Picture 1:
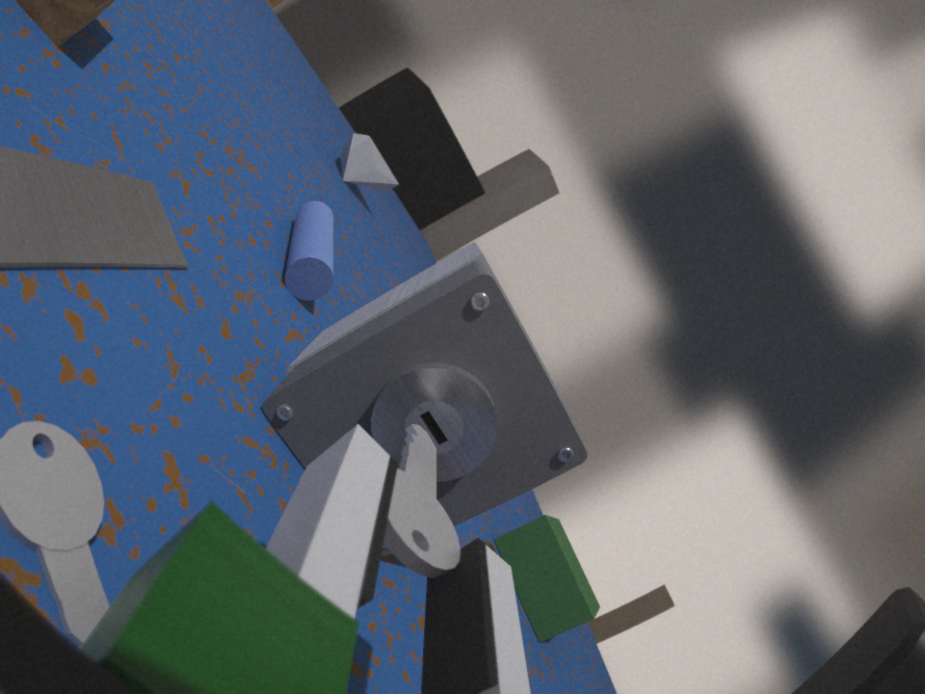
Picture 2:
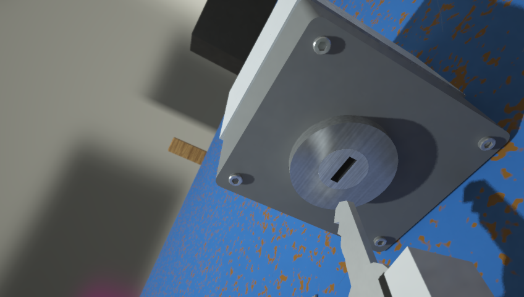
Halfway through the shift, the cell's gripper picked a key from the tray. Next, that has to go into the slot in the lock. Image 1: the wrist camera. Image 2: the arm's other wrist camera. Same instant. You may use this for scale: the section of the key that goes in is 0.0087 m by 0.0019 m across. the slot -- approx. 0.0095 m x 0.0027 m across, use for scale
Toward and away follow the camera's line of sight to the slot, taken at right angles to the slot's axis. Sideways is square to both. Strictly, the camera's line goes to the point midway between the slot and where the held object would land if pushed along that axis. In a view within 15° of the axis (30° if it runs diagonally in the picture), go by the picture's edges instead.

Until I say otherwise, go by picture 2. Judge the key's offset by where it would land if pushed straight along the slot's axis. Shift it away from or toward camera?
Toward

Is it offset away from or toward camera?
Away

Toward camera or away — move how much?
3.4 mm toward the camera.

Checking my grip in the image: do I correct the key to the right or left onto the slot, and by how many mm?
Right, 3.8 mm

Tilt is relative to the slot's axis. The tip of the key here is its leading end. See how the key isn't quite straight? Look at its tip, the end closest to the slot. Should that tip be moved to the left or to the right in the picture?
Right

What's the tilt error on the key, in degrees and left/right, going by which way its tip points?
2° left

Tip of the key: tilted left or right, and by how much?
Left by 2°

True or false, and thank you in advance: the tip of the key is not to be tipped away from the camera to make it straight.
True

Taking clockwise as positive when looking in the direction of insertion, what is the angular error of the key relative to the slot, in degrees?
-11°

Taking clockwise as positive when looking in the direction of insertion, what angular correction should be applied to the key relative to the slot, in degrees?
11°

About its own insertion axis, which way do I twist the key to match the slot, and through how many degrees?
Clockwise, through 11 degrees.
